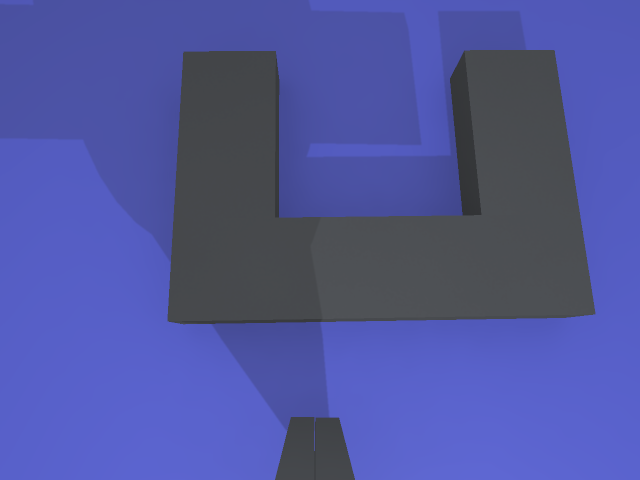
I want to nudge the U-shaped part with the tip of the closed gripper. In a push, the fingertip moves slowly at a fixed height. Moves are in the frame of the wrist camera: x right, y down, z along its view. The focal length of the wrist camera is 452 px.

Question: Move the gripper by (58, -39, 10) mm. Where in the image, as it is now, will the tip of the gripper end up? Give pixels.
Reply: (531, 276)

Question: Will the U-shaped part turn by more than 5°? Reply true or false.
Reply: true
